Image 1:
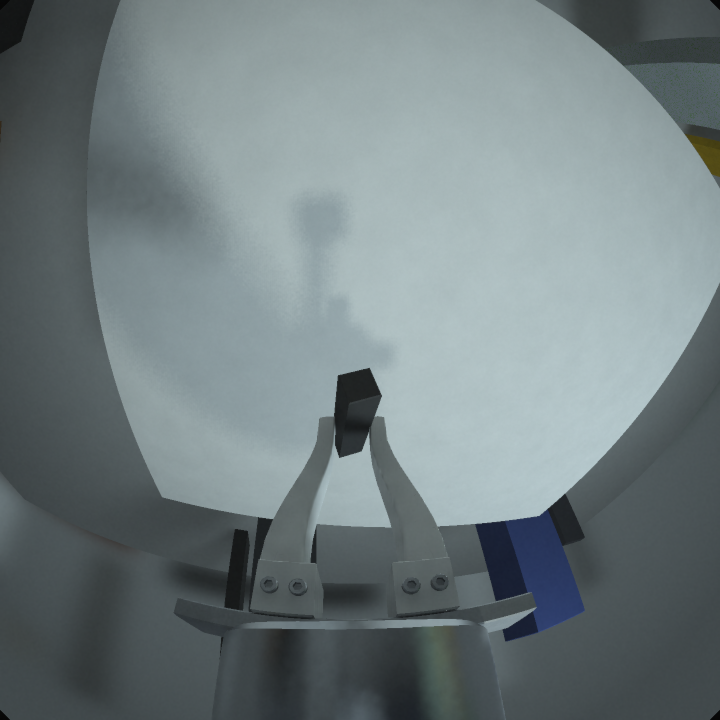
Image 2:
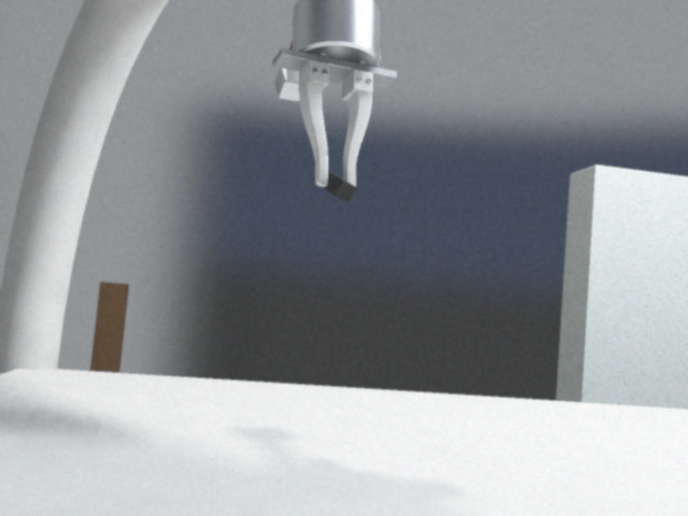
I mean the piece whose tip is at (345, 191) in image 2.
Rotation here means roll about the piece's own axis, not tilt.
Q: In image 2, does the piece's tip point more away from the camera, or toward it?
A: Toward
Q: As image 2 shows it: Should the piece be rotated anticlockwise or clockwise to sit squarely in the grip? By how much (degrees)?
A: Anticlockwise, 18°
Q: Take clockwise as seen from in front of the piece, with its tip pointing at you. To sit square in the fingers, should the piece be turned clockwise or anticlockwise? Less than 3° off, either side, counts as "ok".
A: Anticlockwise
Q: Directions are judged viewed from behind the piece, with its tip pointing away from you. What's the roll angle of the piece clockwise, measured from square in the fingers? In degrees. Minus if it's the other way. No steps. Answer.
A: -18
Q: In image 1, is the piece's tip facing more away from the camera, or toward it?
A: Away
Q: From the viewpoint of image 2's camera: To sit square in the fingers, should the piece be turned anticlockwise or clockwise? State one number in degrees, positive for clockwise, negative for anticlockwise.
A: -18
